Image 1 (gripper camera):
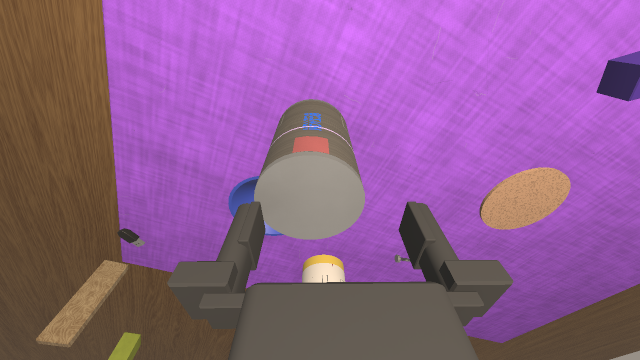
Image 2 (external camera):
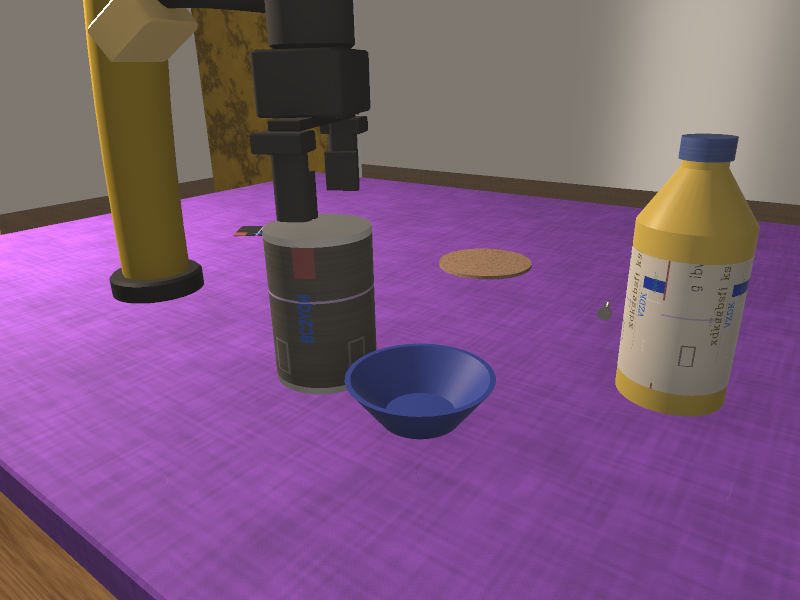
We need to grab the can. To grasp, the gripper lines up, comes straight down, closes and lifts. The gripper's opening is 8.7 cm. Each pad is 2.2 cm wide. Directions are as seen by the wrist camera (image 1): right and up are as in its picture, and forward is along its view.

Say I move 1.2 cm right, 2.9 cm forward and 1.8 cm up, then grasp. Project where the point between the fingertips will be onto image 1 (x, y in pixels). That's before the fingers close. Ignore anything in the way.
(347, 186)

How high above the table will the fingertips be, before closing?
8.9 cm

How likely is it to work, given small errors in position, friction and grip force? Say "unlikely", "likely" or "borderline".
unlikely
